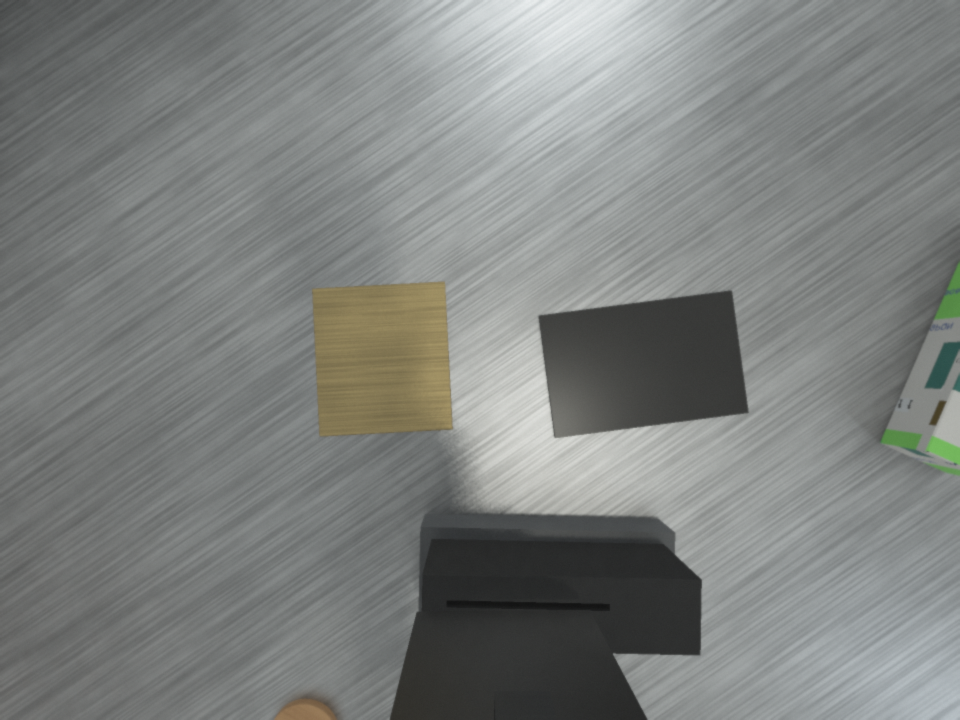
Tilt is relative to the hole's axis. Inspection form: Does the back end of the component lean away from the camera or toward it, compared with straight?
The back end leans 2.2° toward the camera.
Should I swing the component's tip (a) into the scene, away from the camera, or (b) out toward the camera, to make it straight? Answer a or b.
b
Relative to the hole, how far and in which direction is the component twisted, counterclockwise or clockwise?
It's twisted 1.6° counterclockwise.
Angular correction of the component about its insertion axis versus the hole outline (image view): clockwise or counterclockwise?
clockwise
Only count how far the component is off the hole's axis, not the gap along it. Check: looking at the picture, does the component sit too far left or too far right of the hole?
Too far left
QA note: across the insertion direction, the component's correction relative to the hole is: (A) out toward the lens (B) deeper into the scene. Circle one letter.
B
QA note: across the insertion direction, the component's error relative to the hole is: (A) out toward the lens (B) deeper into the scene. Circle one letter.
A
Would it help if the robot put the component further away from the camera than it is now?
Yes
